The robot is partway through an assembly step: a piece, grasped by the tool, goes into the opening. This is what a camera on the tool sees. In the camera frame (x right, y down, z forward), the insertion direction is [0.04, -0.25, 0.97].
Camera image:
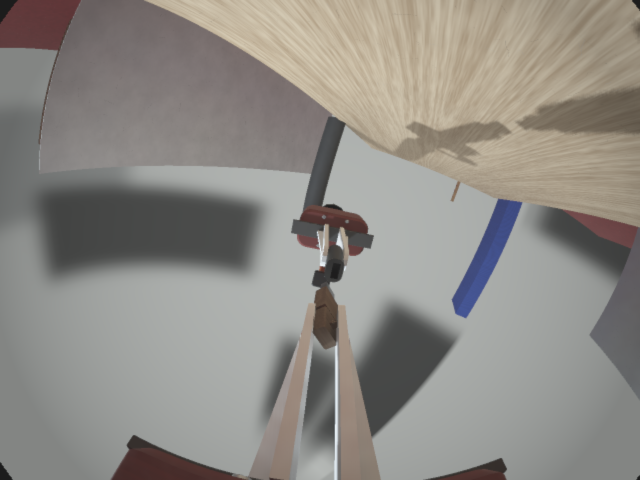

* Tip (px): (327, 289)
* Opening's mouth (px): (335, 271)
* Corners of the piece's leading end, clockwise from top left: (321, 284), (326, 281), (334, 293), (328, 296)
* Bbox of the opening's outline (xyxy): [329, 262, 341, 279]
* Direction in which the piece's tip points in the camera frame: [0.04, -0.25, 0.97]
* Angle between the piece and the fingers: 0 degrees
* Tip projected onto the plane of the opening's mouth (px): (328, 276)
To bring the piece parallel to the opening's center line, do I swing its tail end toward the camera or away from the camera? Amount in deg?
0 degrees
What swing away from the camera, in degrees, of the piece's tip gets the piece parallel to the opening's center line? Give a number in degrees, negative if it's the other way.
0
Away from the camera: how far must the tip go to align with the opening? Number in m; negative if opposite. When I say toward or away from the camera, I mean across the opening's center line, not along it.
-0.0058
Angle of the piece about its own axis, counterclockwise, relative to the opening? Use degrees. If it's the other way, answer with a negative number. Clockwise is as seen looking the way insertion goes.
40
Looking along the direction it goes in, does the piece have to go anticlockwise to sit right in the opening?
No
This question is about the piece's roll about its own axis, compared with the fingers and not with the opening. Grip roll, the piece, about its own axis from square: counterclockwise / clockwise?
Counterclockwise
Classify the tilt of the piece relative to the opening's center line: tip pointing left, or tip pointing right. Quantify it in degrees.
0 degrees
